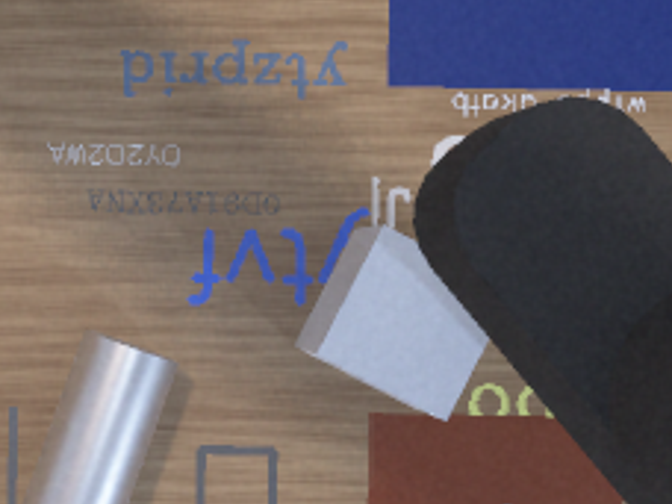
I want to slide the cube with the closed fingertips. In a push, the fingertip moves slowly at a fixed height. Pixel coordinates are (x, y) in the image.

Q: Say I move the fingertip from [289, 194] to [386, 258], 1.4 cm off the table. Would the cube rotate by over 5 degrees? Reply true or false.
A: true
